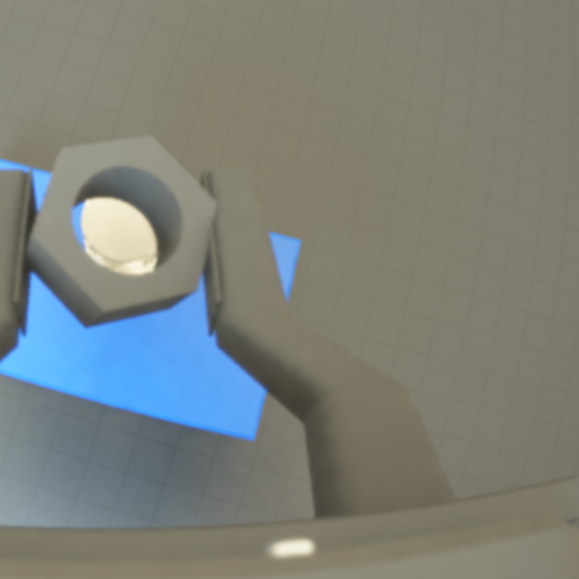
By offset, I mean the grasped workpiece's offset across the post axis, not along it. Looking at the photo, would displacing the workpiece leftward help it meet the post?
No
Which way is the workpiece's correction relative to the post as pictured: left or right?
Right
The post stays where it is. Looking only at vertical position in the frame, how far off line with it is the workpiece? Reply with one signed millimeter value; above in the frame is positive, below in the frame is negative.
-6 mm
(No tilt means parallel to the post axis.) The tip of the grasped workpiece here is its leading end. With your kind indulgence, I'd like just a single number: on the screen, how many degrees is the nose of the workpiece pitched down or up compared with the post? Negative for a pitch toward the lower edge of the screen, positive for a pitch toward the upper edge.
-7°
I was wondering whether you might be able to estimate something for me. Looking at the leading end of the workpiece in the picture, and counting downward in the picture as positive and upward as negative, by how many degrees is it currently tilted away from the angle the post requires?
+7°
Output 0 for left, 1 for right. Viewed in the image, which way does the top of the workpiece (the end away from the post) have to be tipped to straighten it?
0
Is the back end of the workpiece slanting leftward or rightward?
It slants rightward.
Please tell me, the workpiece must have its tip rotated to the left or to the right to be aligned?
To the right.
